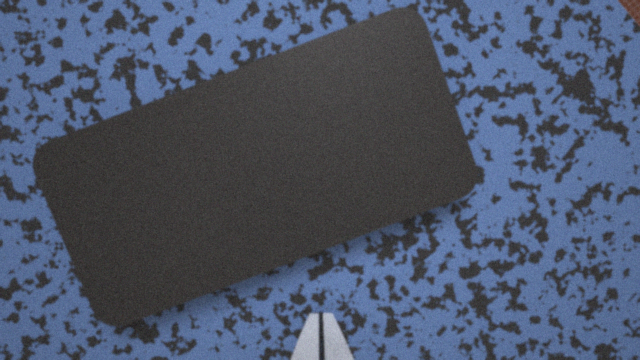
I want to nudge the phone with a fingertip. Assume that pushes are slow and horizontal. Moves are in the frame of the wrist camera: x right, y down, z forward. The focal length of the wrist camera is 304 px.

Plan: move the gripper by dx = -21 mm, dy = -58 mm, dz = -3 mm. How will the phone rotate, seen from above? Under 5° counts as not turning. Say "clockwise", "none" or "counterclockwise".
none
